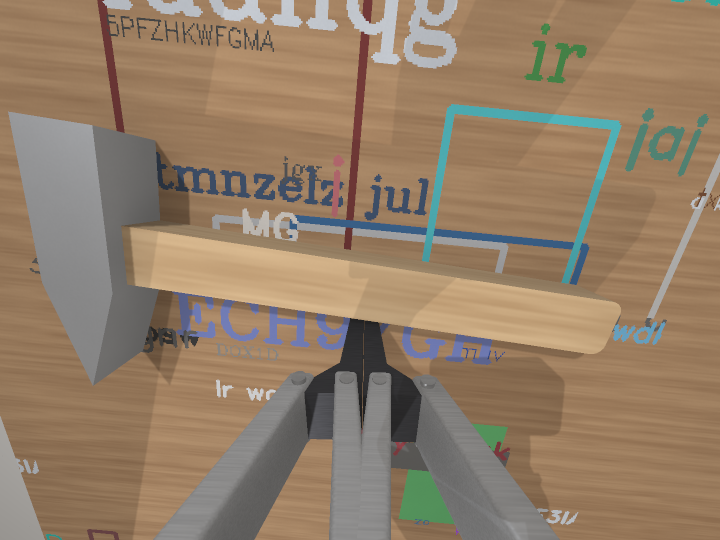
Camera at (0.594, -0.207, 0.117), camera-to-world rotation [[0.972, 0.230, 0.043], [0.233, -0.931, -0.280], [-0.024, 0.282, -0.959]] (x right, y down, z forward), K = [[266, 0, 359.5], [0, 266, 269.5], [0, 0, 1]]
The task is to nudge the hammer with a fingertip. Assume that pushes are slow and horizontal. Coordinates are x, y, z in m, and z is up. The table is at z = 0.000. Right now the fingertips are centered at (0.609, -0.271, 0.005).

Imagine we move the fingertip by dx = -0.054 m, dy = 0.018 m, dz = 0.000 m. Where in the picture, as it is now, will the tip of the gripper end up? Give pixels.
(256, 274)

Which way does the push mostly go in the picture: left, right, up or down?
left

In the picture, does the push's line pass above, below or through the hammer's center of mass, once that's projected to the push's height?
Above it

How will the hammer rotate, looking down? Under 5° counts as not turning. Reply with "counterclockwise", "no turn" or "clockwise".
counterclockwise

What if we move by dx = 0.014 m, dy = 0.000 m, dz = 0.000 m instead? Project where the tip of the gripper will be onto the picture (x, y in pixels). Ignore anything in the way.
(391, 343)

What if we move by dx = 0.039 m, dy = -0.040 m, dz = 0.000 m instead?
(417, 419)
